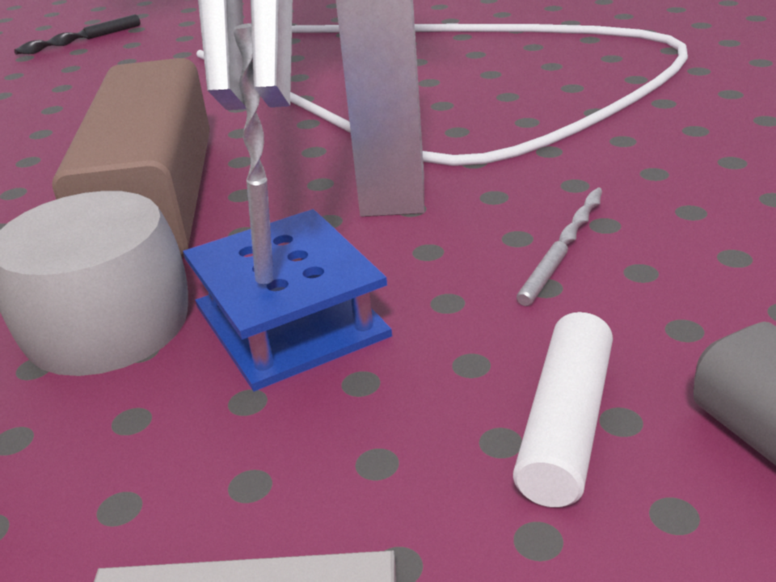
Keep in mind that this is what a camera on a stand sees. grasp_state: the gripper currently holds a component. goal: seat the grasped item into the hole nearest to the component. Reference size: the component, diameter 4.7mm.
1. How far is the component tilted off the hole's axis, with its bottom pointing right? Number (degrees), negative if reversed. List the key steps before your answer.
Bottom at [264, 279]
50 mm back along its center line: [250, 95]
If it were straight, that would be at [228, 91]
The difference has a component of 20.7 px right
At about 4.59 px/mm, that's 20.7 / 4.59 = 4.5 mm
Its upper end leans asin(4.5 / 50) = 5° that way, so its bottom points left
So: -5
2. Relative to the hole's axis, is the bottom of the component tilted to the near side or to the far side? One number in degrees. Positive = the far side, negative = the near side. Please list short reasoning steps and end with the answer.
If it were straight, the component would be seen about 58° from end-on
It's seen about 54° from end-on
Its upper end leans 58 - 54 = 4° to the near side, so its bottom points to the far side
So: 4
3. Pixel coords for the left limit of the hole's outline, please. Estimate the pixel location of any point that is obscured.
[266, 287]
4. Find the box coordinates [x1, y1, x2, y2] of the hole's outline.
[266, 278, 288, 291]
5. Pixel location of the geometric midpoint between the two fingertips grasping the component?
[250, 98]
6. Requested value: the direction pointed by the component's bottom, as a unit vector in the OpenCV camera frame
[-0.03, 0.80, 0.60]
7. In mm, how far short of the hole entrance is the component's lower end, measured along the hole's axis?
2.1 mm
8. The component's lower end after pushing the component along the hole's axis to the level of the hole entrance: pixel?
[265, 286]
